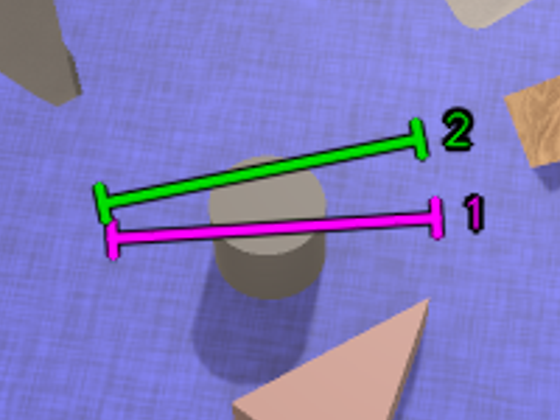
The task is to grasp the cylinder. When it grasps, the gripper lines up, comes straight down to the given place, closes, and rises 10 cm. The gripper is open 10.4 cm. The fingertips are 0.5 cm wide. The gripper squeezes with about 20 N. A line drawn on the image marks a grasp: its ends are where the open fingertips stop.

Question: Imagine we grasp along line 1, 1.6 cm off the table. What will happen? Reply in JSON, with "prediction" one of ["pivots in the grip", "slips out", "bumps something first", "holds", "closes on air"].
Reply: {"prediction": "holds"}
